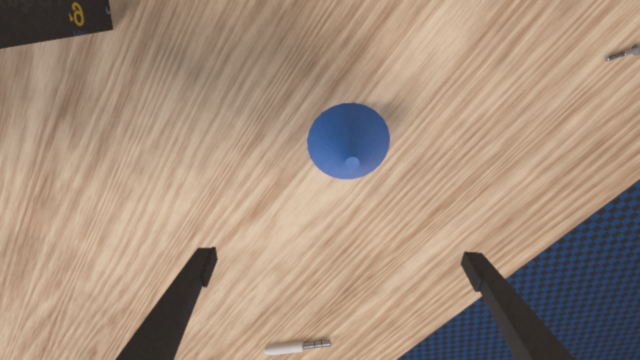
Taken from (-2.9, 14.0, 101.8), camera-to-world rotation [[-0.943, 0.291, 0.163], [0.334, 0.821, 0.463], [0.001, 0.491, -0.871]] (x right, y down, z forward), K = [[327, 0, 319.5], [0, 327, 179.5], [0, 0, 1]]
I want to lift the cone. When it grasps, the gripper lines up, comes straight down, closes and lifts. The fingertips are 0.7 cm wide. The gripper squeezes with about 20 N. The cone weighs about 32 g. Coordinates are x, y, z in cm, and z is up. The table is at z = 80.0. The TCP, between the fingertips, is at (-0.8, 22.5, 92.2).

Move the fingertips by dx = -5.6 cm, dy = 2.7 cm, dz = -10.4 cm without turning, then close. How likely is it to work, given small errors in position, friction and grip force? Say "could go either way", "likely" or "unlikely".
unlikely

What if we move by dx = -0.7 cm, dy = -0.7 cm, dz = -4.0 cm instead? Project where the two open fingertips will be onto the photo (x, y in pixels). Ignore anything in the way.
(246, 180) and (443, 184)

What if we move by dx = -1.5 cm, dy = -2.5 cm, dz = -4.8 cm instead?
(248, 135) and (449, 140)

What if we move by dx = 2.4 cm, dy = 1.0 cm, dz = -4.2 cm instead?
(207, 223) and (388, 226)

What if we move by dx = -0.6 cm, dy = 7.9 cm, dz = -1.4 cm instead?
(305, 338) and (483, 341)

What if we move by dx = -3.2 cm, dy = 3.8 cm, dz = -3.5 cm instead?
(326, 243) and (508, 247)

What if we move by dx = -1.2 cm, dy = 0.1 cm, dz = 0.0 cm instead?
(247, 247) and (495, 251)

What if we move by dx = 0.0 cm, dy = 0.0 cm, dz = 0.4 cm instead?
(214, 259) and (465, 263)
